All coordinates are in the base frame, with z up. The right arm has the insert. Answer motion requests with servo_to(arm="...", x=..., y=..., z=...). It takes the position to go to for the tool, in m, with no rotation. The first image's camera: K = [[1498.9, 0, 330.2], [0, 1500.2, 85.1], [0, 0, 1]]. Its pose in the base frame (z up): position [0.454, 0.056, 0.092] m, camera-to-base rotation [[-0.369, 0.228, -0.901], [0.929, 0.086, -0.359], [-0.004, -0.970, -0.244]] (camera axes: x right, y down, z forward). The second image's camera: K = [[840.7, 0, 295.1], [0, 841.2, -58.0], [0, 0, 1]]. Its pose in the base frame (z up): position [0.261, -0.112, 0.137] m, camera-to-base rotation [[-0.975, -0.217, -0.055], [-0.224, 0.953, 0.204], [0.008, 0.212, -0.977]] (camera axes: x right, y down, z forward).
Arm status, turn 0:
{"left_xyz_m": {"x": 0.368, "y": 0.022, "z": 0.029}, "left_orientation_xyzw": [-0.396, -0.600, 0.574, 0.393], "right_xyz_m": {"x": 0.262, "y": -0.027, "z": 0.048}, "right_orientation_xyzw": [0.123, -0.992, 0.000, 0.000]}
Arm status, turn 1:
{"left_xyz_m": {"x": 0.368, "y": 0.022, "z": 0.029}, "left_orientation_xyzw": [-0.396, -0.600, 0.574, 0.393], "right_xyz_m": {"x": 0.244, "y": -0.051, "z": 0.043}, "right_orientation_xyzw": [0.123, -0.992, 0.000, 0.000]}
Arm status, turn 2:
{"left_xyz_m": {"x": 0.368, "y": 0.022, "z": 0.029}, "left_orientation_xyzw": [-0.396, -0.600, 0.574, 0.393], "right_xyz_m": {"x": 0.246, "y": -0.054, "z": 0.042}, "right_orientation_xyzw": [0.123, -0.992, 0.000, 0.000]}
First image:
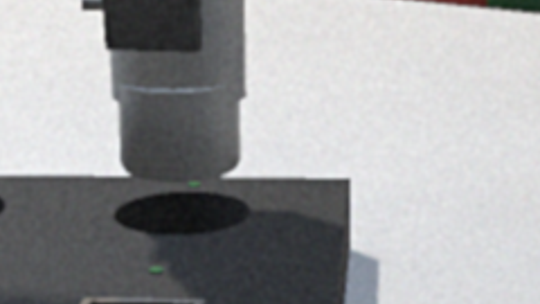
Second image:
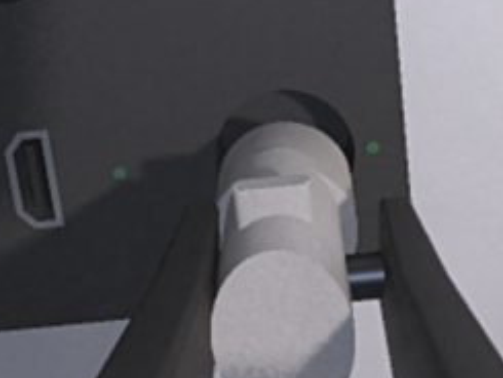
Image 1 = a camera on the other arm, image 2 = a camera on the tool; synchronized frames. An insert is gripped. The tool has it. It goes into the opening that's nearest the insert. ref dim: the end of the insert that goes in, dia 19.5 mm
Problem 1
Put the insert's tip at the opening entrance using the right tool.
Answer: servo_to(arm="right", x=0.246, y=-0.054, z=0.034)

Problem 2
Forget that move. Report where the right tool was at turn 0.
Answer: {"x": 0.262, "y": -0.027, "z": 0.048}

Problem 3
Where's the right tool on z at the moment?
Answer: 0.042 m
